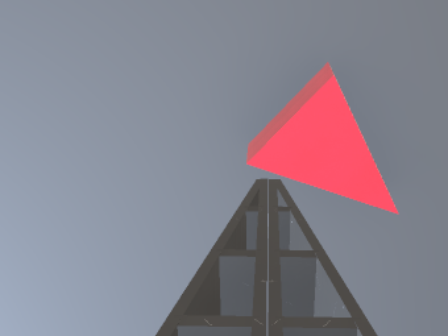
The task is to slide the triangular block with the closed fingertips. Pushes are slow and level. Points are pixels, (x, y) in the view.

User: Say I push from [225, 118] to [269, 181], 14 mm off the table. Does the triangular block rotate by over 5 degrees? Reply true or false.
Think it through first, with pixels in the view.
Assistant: In the view, it goes mostly down.
The center of mass is at [324, 143].
The push's line passes left of the center of mass.
Pushing down, left of the center of mass, turns it counterclockwise.
Answer: true
